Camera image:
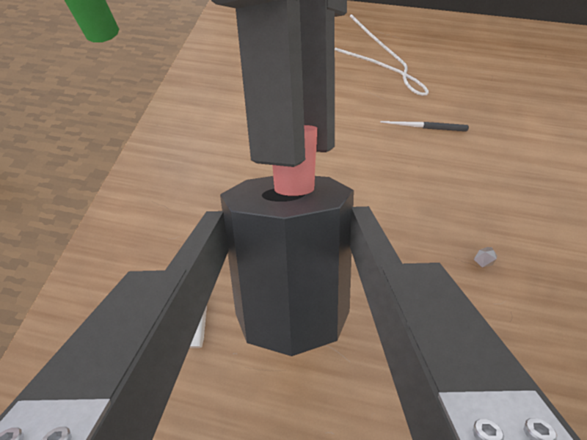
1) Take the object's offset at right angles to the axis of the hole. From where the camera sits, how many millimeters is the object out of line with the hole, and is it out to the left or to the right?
5.0 mm, to the right
